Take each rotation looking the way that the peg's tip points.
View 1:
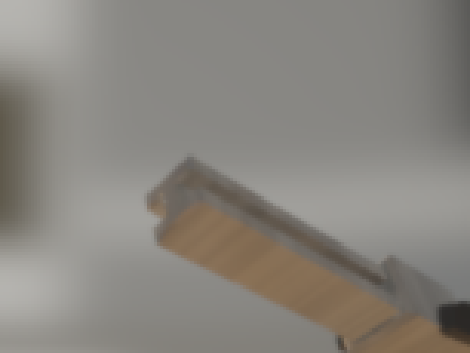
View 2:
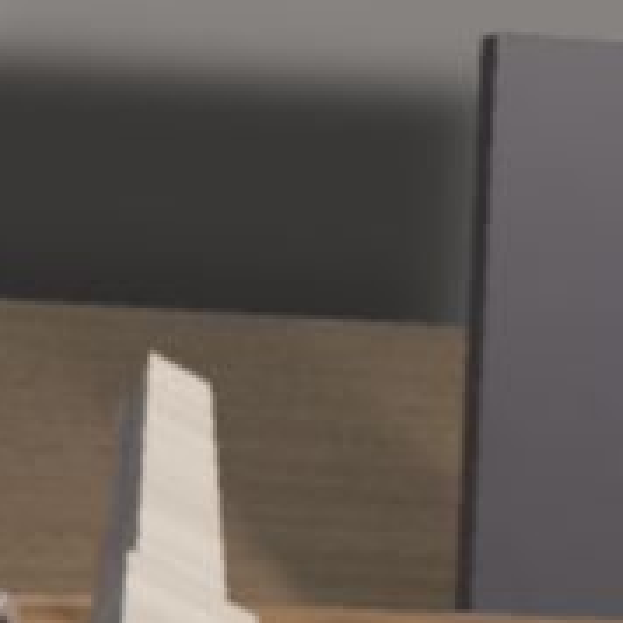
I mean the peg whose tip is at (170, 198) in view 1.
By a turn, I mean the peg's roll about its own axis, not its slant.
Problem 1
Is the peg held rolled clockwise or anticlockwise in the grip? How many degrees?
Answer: clockwise, 26.0°
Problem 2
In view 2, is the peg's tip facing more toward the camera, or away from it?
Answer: away
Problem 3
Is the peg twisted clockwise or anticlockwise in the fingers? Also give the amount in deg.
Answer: clockwise, 26.0°
